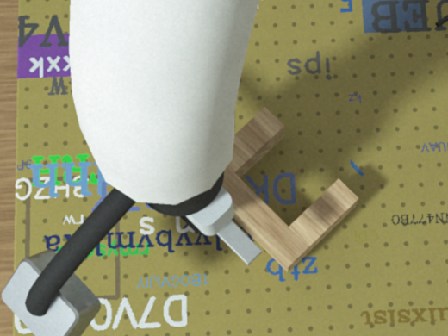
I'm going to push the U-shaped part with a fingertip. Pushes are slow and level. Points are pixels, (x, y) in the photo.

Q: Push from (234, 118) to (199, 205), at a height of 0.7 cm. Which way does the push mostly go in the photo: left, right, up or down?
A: down

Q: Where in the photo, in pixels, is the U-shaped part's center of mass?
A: (269, 196)

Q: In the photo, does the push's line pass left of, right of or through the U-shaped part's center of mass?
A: Left of it

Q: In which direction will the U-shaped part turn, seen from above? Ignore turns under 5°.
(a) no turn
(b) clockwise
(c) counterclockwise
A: c
